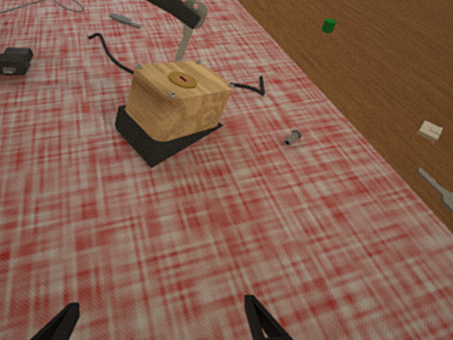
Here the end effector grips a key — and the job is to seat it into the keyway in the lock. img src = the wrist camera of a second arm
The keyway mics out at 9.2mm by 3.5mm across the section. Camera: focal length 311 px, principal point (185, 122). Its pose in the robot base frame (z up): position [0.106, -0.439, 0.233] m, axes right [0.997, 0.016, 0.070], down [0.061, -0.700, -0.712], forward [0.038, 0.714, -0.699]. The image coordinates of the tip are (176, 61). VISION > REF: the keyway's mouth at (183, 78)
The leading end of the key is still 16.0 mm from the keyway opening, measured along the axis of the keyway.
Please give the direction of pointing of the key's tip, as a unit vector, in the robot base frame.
[-0.28, -0.27, -0.92]
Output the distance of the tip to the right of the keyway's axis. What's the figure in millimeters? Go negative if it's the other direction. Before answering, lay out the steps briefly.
Tip at (176, 61), keyway at (183, 78)
Gap along the axis ≈ 16.0 mm
Pushed straight in, it lands at (171, 77)
Its miss has a component of 11.7 px to the left
Scale that way ≈ 1.1 px/mm
Offset = 11.7 / 1.1 = 10.6 mm
Answer: -10.6
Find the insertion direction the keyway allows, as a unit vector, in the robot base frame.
[-0.22, -0.19, -0.95]
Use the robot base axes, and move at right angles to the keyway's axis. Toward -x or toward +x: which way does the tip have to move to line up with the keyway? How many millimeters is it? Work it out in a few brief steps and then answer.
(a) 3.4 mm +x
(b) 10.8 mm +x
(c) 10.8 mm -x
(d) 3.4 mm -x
Move to the right ≈ 10.6 mm, along [0.97, -0.15, -0.20]
Move away from the viewer ≈ 4.7 mm, along [0.10, 0.97, -0.22]
x: 10.6 × 0.97 + 4.7 × 0.1 = 10.8 mm
Answer: b
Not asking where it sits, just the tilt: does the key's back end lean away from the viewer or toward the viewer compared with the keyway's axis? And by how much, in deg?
away, 5 degrees
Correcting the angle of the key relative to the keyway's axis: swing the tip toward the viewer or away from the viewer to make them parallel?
away
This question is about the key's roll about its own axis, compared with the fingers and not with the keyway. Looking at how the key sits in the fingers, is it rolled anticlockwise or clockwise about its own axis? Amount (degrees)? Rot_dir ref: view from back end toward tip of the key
Hard to tell from this view: somewhere between 37 degrees clockwise and 11 degrees anticlockwise. A closer look or another angle would help.
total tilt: 6 degrees
